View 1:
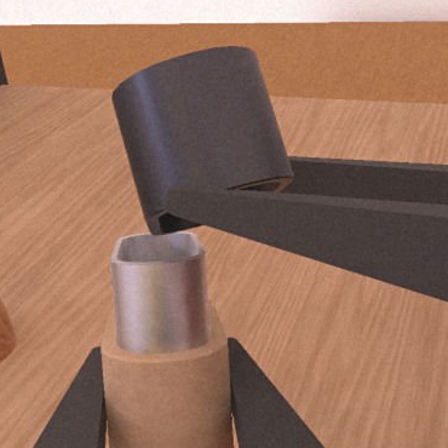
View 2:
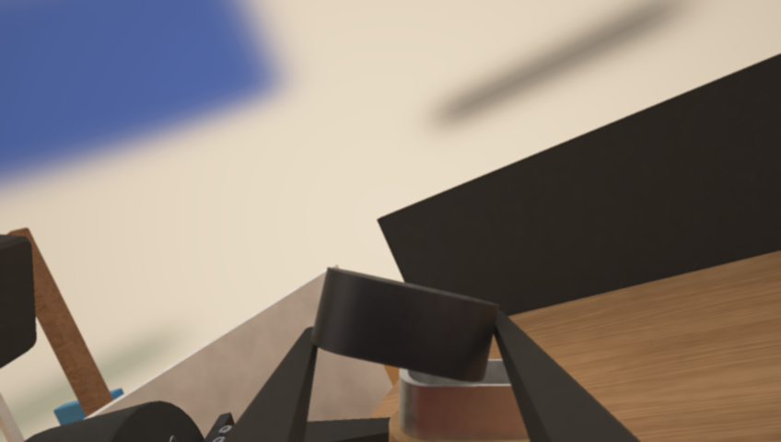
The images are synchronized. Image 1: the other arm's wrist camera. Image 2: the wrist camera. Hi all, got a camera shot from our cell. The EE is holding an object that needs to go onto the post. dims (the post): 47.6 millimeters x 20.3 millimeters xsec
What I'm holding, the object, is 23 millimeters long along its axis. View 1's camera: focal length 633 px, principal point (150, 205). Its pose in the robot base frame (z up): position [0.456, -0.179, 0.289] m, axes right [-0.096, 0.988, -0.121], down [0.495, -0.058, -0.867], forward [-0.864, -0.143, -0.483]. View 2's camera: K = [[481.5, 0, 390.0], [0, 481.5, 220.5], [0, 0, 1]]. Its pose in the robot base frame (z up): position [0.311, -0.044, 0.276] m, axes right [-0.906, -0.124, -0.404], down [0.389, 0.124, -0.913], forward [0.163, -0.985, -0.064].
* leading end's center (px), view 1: (214, 211)
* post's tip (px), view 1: (157, 245)
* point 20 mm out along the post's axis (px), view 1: (151, 160)
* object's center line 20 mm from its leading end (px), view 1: (186, 115)
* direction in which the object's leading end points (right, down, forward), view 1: [0.26, 0.96, -0.13]
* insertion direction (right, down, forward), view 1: [0.07, 0.99, 0.09]
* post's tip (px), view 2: (470, 371)
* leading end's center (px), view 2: (396, 358)
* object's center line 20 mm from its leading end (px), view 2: (410, 293)
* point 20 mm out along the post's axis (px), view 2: (471, 313)
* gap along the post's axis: 9.8 mm
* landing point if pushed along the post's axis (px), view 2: (396, 388)
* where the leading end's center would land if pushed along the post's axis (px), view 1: (217, 261)
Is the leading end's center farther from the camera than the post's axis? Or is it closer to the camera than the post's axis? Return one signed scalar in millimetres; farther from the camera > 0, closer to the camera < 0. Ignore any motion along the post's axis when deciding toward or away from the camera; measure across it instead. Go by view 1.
-24.4
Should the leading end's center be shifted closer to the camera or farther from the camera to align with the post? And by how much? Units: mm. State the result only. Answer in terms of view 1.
farther, 24.4 mm
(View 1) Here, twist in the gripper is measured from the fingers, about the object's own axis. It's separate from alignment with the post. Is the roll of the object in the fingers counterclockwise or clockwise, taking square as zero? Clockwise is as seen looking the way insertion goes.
counterclockwise
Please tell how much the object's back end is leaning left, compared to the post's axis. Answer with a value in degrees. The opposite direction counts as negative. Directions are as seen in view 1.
11.8
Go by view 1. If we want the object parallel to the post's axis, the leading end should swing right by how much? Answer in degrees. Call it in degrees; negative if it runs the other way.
-11.8
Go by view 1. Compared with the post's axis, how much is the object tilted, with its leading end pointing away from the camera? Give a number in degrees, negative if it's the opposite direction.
-12.4
